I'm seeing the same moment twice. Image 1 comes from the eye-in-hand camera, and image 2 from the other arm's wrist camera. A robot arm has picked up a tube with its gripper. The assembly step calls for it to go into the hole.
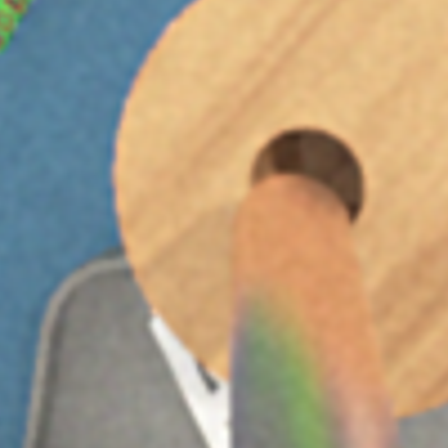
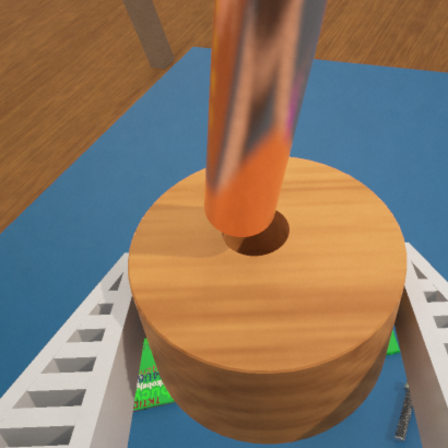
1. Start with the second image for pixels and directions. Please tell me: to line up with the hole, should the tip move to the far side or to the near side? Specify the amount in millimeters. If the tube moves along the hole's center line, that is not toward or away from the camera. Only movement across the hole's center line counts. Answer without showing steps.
2.2 mm to the far side
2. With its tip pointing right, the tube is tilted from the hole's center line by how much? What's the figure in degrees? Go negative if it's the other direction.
-7
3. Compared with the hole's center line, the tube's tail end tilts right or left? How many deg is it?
7° right
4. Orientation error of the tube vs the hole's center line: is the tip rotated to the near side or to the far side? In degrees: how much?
12° to the far side
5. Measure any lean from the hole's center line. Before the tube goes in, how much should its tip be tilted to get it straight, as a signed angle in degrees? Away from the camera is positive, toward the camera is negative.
-12°
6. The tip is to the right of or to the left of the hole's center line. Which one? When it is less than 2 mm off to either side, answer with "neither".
Left
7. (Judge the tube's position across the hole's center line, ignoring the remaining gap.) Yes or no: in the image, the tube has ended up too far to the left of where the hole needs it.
Yes
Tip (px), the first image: (291, 234)
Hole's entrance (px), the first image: (306, 186)
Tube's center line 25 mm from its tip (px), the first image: (297, 295)
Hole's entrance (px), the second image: (255, 229)
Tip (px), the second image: (240, 206)
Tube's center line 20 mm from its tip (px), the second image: (251, 125)
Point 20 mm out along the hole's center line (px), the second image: (250, 142)
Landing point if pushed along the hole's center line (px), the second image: (242, 239)
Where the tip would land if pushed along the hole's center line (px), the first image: (309, 218)
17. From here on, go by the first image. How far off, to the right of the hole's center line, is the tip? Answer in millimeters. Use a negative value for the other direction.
+0.2
